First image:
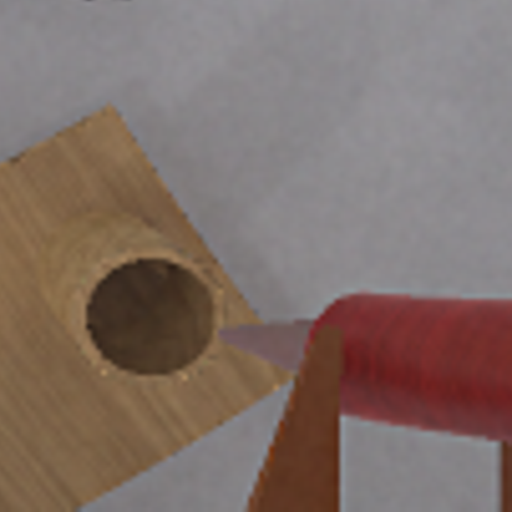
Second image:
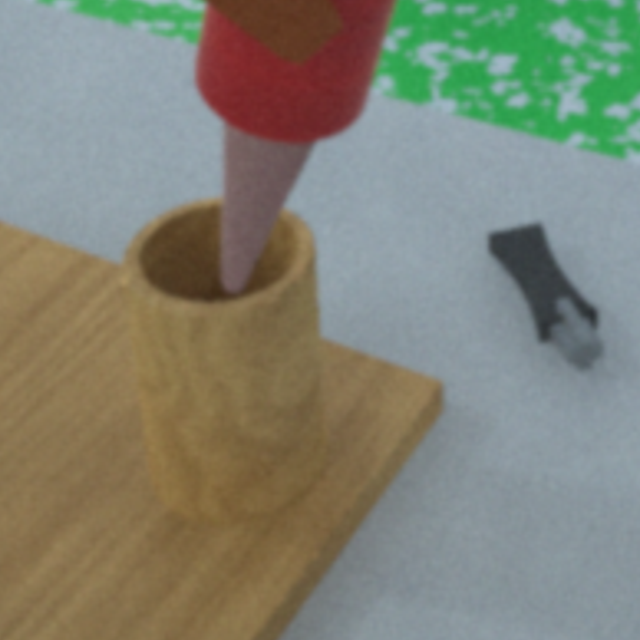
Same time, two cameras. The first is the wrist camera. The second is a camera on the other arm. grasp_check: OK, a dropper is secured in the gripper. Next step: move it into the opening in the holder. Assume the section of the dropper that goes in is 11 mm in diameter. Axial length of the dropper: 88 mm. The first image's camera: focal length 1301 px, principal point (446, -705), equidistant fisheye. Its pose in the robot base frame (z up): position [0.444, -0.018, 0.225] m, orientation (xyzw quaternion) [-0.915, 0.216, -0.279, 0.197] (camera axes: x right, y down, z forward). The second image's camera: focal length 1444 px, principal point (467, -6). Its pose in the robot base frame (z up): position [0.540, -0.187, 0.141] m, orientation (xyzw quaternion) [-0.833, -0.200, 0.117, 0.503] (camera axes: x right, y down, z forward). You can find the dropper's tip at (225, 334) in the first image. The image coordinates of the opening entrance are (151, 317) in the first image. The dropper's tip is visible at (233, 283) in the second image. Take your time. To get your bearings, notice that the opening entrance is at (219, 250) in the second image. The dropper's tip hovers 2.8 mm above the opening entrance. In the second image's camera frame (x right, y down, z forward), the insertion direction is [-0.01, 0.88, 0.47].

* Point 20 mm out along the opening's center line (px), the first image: (188, 352)
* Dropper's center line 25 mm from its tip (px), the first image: (333, 351)
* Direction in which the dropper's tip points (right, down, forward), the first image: [-0.65, 0.50, 0.57]
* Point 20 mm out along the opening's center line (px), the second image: (206, 103)
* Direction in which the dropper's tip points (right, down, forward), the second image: [-0.25, 0.76, 0.60]
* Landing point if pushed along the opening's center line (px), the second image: (235, 304)
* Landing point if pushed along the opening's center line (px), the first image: (219, 329)
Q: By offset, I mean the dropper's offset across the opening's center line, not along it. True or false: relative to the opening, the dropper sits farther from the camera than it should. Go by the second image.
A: False
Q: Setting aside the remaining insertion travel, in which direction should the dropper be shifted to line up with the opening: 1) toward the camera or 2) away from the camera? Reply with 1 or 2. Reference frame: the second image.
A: 2
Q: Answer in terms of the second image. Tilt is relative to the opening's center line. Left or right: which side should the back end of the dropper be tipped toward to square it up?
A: Left
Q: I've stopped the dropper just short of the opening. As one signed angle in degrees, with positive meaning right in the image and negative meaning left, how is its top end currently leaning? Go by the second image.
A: 11.7°
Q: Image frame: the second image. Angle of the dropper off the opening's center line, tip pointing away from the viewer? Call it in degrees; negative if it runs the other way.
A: 13.2
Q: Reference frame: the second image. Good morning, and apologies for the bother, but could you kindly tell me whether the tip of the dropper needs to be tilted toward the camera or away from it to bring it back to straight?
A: Toward
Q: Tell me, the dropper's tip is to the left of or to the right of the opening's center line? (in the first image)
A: Right
